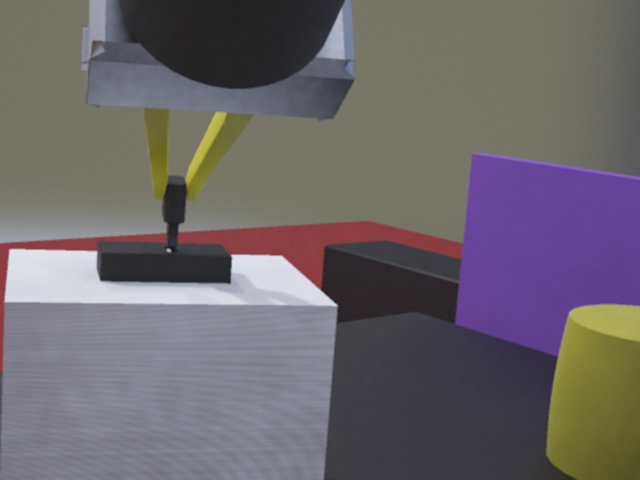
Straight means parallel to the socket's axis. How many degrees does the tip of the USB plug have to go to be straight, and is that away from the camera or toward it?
6°, toward the camera

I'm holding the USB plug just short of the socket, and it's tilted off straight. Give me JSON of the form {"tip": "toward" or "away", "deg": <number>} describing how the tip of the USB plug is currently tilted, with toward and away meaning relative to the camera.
{"tip": "away", "deg": 6}
